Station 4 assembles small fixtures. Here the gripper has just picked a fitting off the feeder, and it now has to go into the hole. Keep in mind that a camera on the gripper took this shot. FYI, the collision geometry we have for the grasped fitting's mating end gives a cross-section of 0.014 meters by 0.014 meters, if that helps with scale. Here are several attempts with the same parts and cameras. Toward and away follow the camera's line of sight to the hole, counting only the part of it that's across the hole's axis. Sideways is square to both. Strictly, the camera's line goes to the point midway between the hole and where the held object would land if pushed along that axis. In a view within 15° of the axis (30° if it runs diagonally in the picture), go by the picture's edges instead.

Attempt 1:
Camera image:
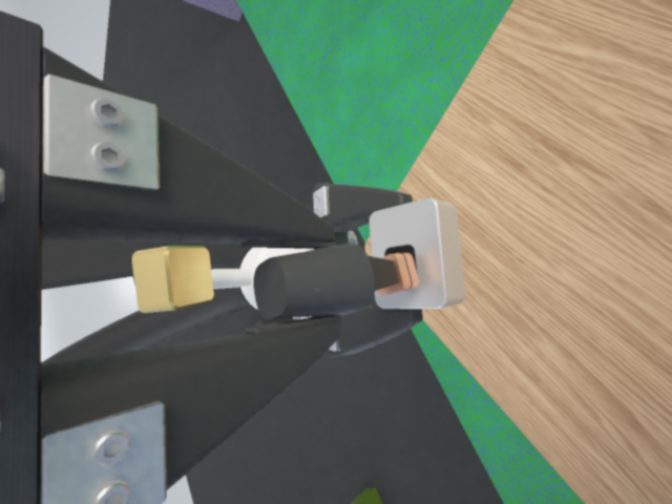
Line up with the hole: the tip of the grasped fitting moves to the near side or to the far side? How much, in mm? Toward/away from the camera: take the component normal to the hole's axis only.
4 mm to the far side
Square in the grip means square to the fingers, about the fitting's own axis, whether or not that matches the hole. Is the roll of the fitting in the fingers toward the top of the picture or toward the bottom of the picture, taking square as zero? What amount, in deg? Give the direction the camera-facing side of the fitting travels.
11° up
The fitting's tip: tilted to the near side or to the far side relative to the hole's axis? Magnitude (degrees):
5° to the near side
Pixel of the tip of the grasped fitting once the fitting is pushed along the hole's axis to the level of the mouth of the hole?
[408, 272]

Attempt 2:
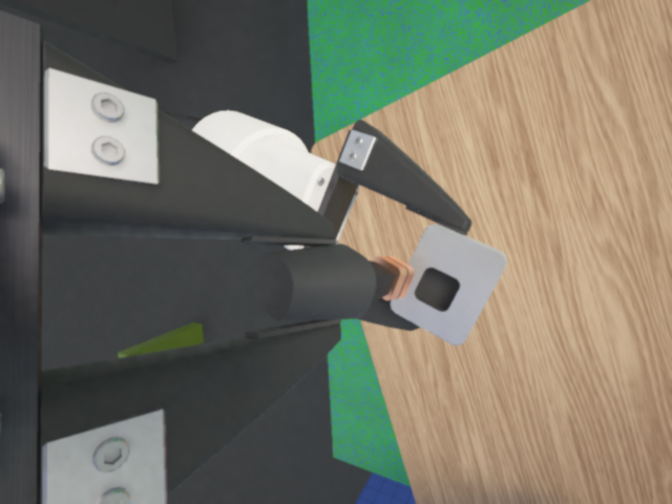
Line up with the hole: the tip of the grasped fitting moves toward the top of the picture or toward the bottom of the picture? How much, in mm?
6 mm down
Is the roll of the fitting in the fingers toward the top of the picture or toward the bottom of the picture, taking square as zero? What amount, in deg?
31° down
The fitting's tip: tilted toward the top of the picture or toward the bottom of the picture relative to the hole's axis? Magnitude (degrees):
3° down
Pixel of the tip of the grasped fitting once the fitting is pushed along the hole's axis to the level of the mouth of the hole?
[404, 273]

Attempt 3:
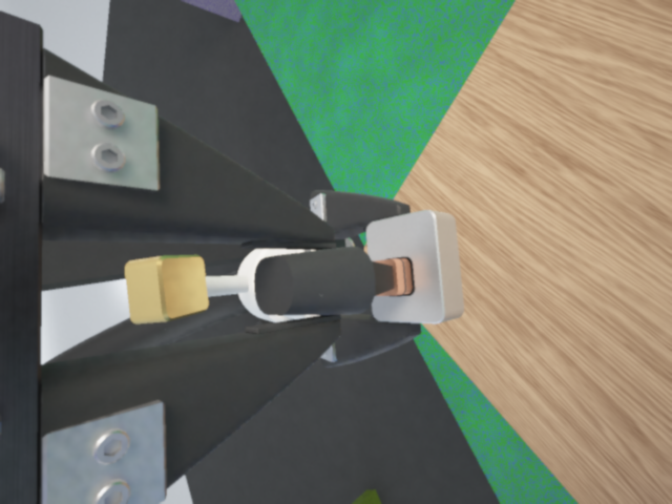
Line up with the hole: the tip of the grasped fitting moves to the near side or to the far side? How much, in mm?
0 mm
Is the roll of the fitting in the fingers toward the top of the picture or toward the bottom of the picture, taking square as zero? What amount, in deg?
0°
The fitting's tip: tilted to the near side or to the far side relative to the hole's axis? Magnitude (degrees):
0°
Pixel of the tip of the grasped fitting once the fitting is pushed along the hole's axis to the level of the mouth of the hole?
[397, 276]

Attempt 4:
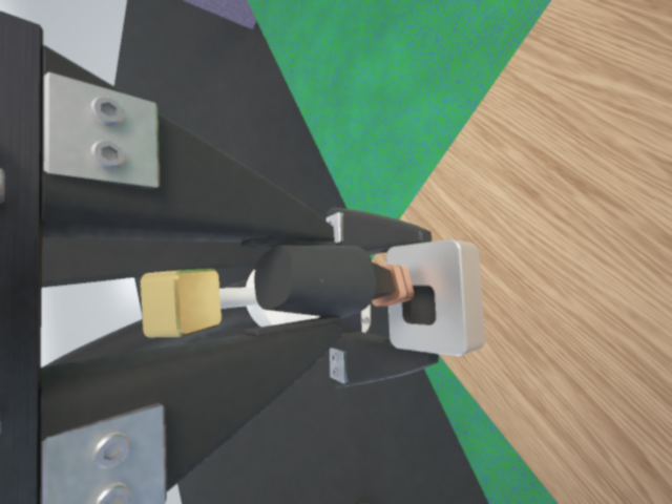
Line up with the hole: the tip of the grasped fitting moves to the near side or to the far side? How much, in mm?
5 mm to the near side
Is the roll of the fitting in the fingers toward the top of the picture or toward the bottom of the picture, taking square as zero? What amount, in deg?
15° up
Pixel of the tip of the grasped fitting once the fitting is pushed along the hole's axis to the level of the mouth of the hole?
[405, 285]

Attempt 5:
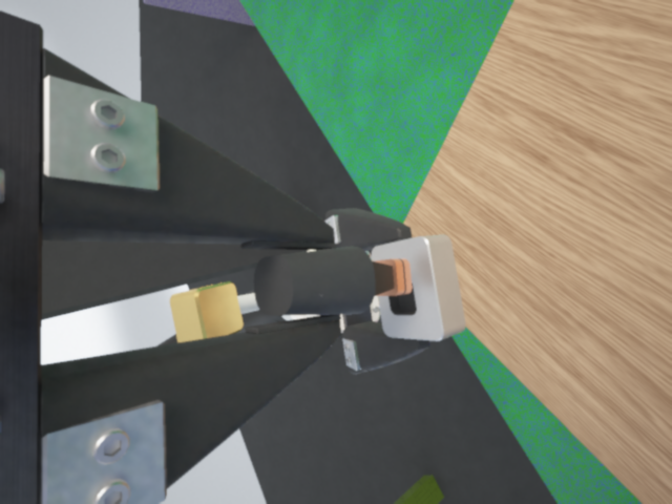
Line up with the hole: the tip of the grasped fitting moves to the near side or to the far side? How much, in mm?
10 mm to the far side
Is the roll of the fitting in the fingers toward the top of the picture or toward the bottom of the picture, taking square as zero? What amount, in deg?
0°
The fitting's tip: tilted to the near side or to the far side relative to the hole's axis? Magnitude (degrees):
8° to the far side
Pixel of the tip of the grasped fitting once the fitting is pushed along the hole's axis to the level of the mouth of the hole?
[412, 274]

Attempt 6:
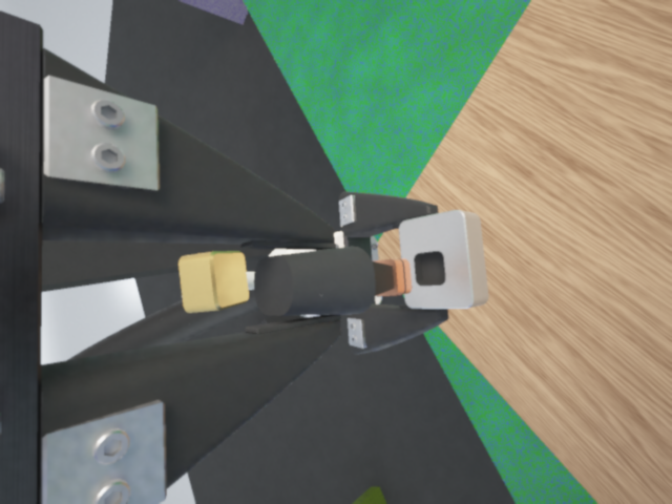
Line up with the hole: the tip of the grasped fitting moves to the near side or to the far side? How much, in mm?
1 mm to the far side
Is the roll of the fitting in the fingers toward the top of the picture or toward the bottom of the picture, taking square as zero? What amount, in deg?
0°
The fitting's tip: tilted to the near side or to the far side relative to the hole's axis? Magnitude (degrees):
0°
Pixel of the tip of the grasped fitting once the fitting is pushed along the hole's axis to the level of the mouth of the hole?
[431, 274]

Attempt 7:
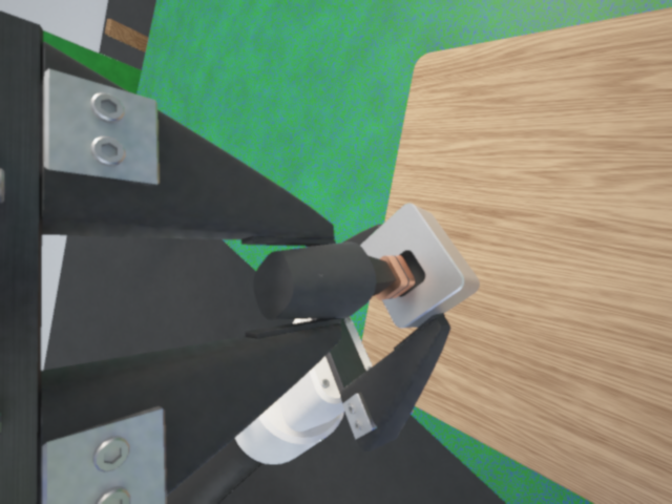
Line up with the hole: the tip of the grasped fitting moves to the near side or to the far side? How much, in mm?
2 mm to the near side
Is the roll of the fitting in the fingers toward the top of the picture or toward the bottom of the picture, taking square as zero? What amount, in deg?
29° up
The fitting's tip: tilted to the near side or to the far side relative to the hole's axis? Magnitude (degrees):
3° to the near side
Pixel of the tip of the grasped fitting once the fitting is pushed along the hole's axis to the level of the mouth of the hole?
[400, 277]

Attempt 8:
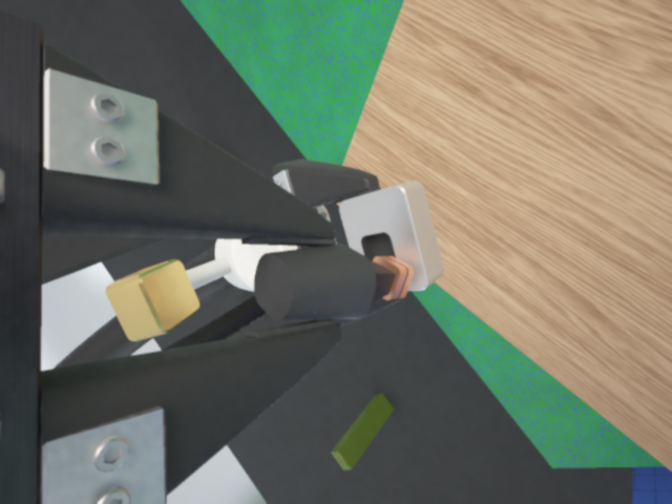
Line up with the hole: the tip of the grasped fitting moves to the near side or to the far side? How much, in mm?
4 mm to the far side
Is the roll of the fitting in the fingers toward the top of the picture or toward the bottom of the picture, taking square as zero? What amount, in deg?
29° down
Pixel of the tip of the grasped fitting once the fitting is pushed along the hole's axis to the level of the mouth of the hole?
[400, 274]
